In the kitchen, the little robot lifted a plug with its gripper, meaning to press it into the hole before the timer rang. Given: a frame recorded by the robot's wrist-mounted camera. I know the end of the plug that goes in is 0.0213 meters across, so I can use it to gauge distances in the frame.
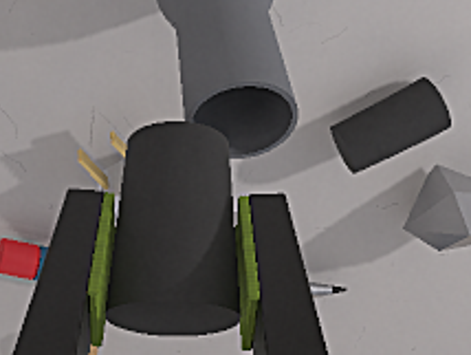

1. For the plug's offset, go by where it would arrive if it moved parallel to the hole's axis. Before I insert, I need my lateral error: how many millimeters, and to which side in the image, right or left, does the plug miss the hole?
13.7 mm, left
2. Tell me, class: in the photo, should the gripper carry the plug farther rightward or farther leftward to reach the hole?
It should carry it farther rightward.
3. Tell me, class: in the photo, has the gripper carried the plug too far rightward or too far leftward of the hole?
It has carried it too far leftward.
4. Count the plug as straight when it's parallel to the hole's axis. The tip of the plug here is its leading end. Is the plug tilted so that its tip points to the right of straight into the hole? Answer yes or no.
yes
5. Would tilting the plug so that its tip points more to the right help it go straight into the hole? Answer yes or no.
no
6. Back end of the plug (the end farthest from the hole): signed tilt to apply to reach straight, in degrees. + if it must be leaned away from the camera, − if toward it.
-12°
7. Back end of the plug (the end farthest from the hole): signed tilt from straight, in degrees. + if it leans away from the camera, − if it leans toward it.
12°
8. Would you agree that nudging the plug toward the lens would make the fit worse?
Yes
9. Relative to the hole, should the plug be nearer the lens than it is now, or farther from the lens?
Farther
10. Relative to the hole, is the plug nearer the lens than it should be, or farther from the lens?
Nearer
